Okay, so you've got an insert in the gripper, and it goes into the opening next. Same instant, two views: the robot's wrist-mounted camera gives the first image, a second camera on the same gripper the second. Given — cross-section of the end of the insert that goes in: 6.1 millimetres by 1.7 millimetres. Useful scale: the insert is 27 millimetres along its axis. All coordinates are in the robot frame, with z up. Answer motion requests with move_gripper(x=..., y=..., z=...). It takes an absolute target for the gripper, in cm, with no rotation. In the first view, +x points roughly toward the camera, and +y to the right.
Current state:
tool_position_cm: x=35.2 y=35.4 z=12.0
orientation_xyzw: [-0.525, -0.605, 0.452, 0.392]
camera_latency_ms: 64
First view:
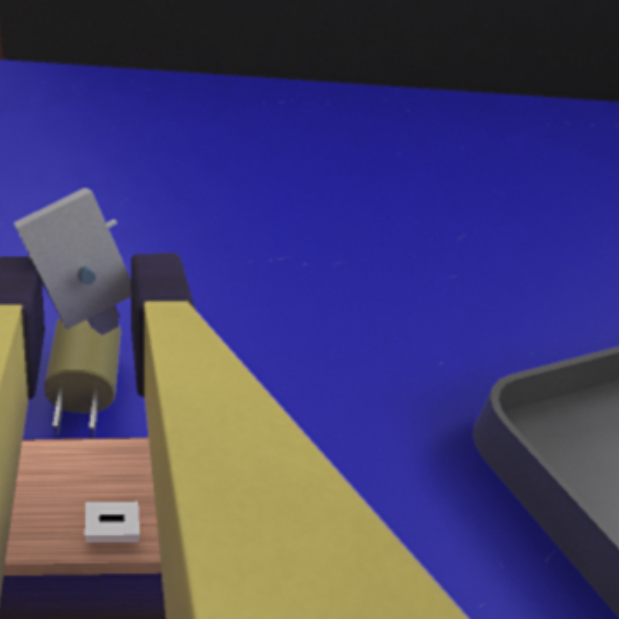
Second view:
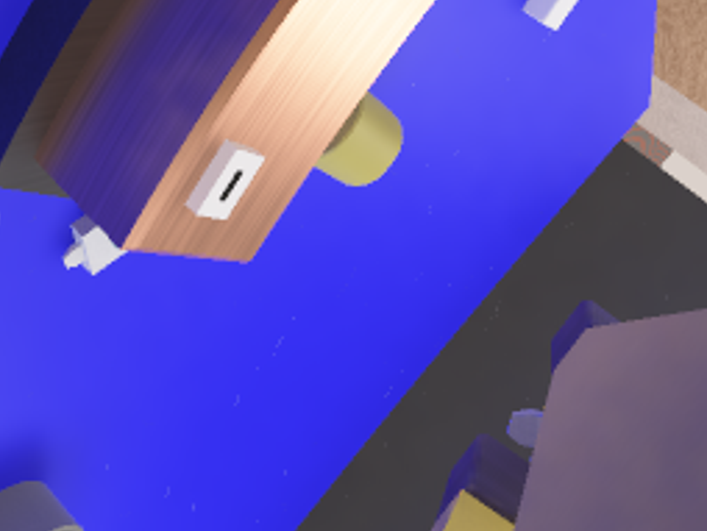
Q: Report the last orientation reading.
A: [-0.525, -0.605, 0.452, 0.392]
